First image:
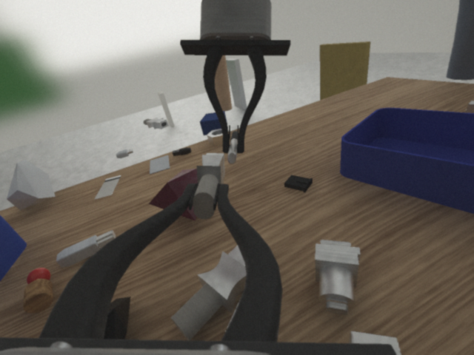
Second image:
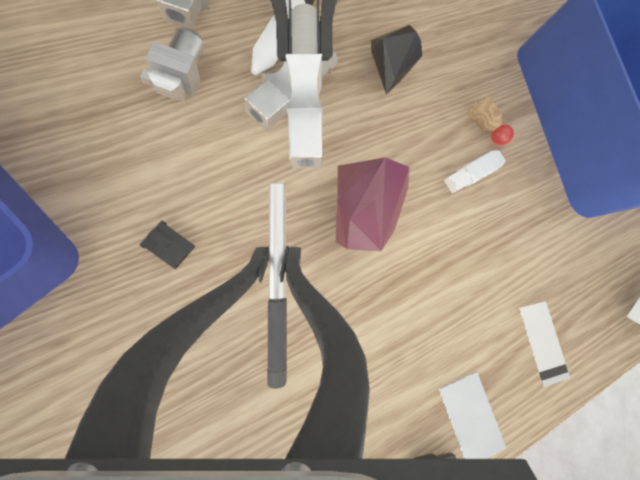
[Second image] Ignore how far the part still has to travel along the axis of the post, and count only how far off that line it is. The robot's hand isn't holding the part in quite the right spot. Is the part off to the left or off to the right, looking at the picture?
It's off to the right.
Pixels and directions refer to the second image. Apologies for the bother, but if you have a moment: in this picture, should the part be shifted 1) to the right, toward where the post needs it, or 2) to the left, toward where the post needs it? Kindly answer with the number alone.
2
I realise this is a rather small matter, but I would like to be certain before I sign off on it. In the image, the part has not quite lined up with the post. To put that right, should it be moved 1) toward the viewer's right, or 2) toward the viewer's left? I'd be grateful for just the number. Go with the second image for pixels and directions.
2
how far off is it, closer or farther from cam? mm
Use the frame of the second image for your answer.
farther, 1.5 mm
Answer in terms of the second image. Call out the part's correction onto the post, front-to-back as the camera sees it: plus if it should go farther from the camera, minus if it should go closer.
-1.5 mm
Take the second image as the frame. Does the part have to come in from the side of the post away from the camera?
Yes
